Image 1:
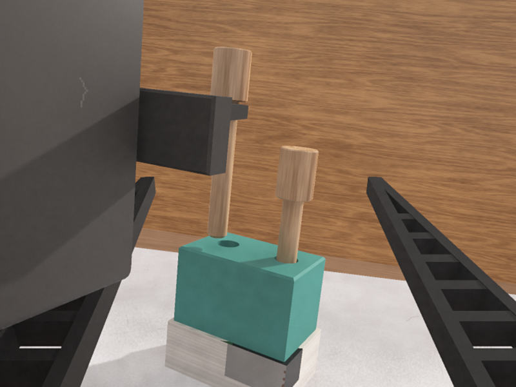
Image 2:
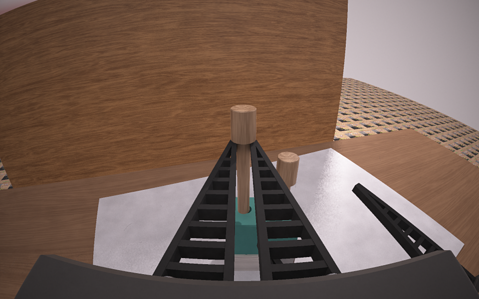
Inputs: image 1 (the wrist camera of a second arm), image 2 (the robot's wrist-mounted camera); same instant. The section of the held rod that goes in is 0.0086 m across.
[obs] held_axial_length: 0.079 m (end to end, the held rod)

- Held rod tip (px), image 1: (216, 236)
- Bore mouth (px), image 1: (228, 243)
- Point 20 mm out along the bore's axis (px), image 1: (232, 200)
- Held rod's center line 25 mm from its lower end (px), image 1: (221, 180)
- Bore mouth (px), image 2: (245, 209)
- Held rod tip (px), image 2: (243, 211)
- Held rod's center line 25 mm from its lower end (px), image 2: (243, 184)
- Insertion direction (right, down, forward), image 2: [0.00, 0.89, 0.46]
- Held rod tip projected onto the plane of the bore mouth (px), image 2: (243, 216)
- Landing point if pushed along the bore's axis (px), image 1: (215, 247)
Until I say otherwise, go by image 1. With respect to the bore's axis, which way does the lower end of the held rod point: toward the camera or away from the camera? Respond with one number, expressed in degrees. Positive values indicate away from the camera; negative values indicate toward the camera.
-1
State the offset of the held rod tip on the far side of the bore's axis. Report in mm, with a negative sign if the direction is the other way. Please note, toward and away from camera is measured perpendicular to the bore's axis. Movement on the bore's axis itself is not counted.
-6.2
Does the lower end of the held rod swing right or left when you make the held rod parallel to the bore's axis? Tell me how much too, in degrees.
0°
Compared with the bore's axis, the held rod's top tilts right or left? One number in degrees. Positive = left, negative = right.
0
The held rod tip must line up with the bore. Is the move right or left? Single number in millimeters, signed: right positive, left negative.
+5.3
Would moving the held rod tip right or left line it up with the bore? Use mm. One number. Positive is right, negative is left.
+5.3
